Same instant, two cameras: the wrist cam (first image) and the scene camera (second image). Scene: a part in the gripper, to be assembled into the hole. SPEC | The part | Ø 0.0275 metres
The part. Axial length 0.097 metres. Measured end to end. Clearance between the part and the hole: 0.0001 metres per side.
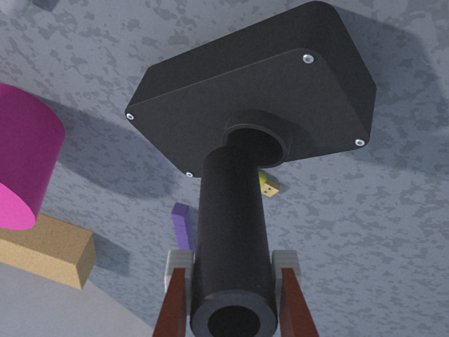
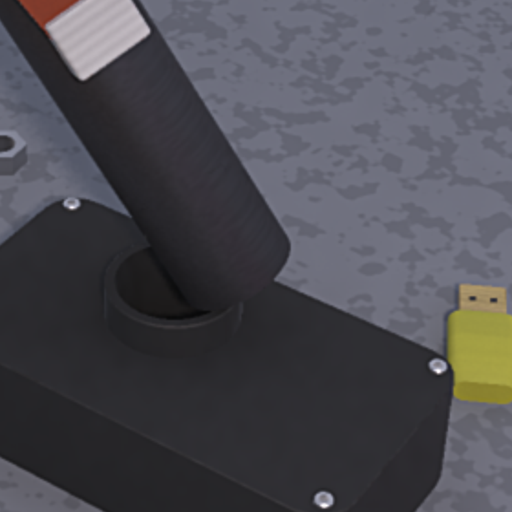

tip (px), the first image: x=229, y=170
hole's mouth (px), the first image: x=254, y=147
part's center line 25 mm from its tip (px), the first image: x=230, y=198
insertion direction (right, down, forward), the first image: [0.27, -0.79, 0.54]
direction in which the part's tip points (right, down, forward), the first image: [-0.01, -0.49, 0.87]
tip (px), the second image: x=237, y=268
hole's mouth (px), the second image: x=173, y=281
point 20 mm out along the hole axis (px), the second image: x=175, y=213
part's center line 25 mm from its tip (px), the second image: x=185, y=188
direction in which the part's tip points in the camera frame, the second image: [0.49, 0.75, 0.44]
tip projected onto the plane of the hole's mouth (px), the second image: x=236, y=295
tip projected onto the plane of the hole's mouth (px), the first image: x=234, y=158

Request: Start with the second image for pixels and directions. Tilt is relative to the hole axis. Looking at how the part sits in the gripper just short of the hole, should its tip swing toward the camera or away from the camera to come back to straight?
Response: Its tip should swing 4° away from the camera.

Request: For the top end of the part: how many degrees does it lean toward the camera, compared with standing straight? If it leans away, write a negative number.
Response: -4°

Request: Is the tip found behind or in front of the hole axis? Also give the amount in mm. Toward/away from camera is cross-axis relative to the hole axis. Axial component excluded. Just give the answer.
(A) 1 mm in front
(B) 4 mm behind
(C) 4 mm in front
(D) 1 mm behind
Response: C

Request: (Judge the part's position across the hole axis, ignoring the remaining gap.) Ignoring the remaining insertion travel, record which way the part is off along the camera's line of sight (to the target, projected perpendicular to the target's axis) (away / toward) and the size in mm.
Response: Toward, 4 mm

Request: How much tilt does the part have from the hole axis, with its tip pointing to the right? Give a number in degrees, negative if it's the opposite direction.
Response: 30

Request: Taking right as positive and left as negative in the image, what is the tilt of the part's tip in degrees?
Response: 30°
